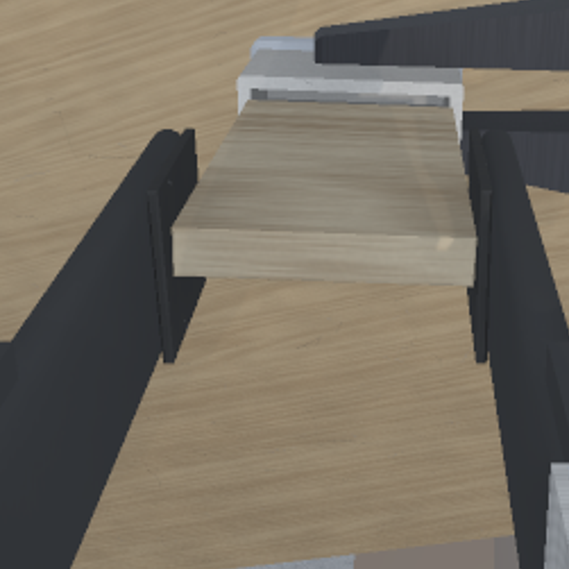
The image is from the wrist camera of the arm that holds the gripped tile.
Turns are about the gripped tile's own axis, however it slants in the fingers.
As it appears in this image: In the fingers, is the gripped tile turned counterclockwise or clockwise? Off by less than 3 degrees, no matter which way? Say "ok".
ok
